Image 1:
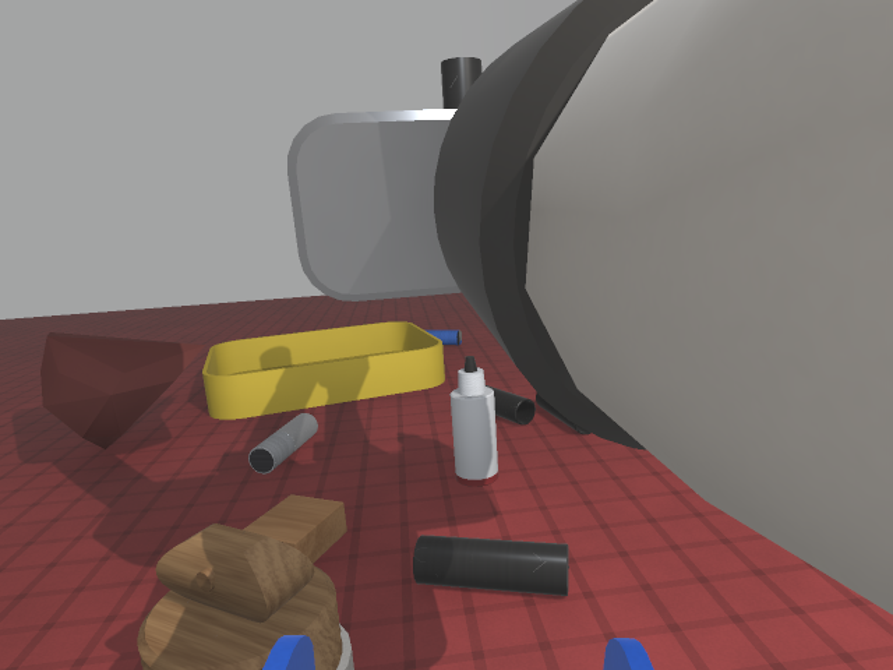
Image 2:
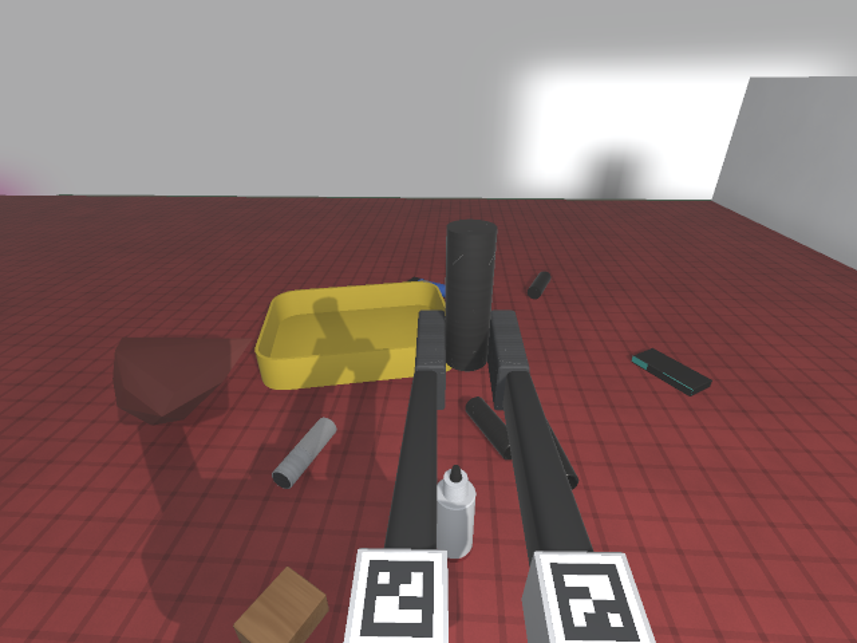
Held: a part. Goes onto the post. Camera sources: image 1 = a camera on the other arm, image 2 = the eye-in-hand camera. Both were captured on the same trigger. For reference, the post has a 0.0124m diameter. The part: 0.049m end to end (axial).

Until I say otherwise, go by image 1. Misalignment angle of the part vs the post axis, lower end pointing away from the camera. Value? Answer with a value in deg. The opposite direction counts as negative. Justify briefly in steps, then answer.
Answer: If it were straight, the part would be seen about 92° from end-on
It's seen about 91° from end-on
Its top leans 92 - 91 = 1° closer to the camera, so its lower end points farther from the camera
So: +1

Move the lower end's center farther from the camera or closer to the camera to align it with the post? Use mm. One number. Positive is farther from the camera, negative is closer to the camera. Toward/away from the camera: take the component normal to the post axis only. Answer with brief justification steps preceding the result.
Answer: Image 1: lower end at (468,195), post at (469,356)
Image 2: lower end at (465,359), post at (456,467)
Let g be the gap along the axis, d the offset away from image 1's camera, and s the offset to the right in image 1
s ≈ 3.2 mm
In image 1 it looks 63.7 mm out along the axis: 0.97 g + 0.24 d = 63.7
In image 2 it looks 37.2 mm out along the axis: 0.67 g + 0.74 d - 0.08 s = 37.2
Solving: g = 68.5 mm, d = -11.4 mm
So: +11.4

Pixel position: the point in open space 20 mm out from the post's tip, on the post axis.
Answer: (467,311)

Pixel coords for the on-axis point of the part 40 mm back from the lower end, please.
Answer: (462,87)

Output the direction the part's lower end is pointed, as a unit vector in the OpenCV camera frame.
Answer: [0.06, 0.97, 0.24]

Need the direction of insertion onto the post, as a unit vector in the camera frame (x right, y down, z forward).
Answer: [0.06, 0.97, 0.22]

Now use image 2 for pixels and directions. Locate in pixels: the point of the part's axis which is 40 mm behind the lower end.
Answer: (470,254)

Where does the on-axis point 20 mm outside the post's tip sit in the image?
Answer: (457,435)

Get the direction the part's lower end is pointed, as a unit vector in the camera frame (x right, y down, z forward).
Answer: [0.00, 0.86, 0.50]

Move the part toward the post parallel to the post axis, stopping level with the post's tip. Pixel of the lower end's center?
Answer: (460,488)

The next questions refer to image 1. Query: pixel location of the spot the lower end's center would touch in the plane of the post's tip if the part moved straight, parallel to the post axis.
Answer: (477,362)

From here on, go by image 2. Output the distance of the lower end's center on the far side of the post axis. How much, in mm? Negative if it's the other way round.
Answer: -11.1
